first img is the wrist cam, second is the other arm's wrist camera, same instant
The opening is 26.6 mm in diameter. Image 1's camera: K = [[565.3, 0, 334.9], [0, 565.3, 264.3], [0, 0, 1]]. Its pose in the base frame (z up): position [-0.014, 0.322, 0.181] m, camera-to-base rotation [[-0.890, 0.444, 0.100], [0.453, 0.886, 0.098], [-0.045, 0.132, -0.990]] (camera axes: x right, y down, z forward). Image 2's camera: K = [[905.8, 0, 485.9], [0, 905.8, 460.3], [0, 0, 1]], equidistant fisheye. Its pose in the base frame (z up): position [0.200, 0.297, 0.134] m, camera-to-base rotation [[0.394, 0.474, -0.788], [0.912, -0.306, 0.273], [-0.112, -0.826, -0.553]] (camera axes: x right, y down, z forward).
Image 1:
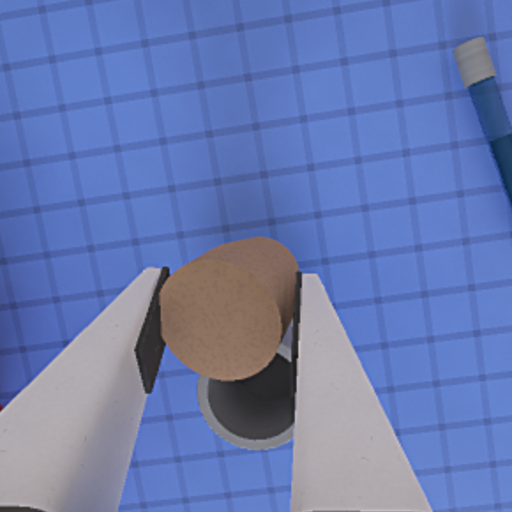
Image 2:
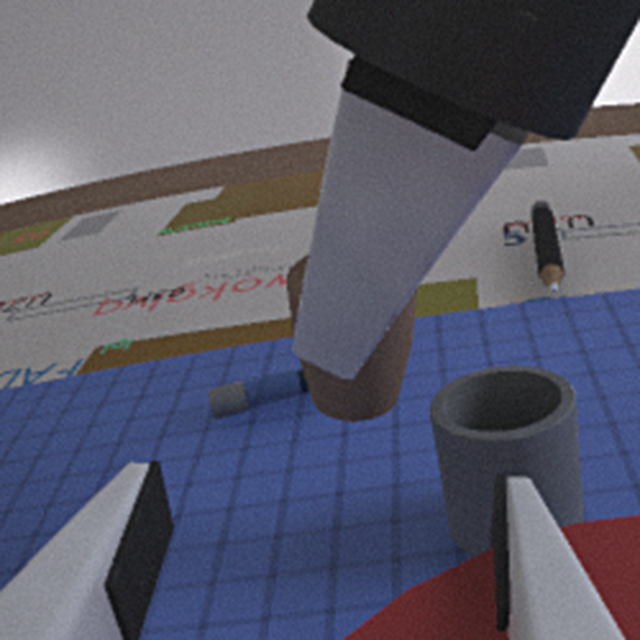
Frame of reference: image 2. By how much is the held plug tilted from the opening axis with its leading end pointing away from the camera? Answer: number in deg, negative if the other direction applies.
10

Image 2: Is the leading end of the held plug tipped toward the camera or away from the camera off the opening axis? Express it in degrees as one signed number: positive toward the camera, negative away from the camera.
-10

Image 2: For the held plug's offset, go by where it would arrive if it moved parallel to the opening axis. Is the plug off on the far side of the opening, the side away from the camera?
Yes

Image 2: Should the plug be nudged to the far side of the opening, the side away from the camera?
No

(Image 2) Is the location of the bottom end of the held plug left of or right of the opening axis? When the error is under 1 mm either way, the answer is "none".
Left

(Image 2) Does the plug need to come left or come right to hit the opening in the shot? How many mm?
Right, 32.4 mm

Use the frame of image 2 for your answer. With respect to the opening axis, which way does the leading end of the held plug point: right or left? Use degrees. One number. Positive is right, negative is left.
-9

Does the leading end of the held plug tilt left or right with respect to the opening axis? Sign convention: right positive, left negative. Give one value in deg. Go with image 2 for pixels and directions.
-9
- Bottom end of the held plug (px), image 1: (262, 273)
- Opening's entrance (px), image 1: (255, 393)
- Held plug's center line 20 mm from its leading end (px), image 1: (236, 302)
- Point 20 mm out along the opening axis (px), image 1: (239, 423)
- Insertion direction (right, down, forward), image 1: [0.05, -0.13, 0.99]
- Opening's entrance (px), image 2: (502, 399)
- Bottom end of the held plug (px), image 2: (355, 393)
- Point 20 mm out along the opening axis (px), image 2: (492, 318)
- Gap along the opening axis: 2.4 mm
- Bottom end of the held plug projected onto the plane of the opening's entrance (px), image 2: (357, 403)
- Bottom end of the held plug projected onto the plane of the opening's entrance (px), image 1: (264, 272)
